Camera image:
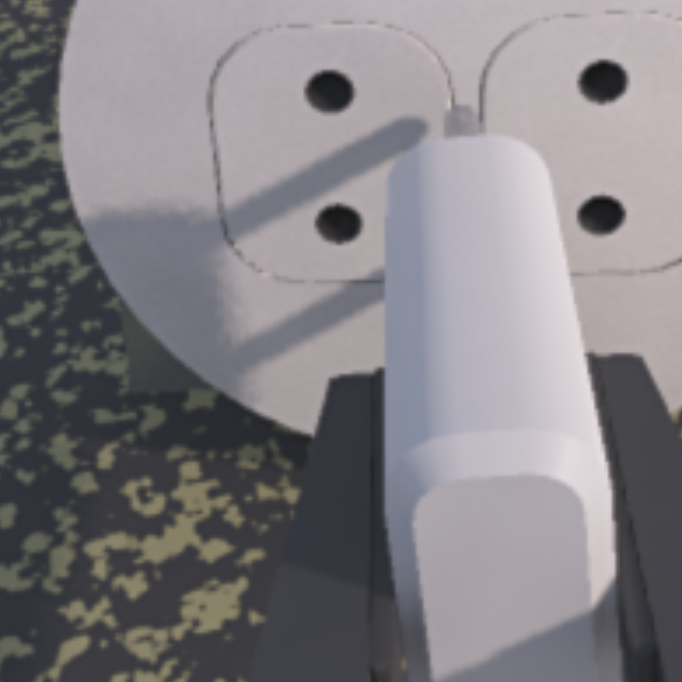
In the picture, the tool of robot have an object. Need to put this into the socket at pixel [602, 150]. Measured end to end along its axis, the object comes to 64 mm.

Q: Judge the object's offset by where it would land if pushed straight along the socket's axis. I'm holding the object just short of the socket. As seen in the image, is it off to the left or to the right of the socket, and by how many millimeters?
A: To the left, 17.0 mm

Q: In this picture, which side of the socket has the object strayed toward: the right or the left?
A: It has strayed toward the left.

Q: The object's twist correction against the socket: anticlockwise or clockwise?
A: The twist correction is clockwise.

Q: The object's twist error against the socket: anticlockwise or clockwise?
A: The twist error is anticlockwise.

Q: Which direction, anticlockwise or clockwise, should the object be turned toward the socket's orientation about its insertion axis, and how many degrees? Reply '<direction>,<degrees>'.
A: clockwise,3.3
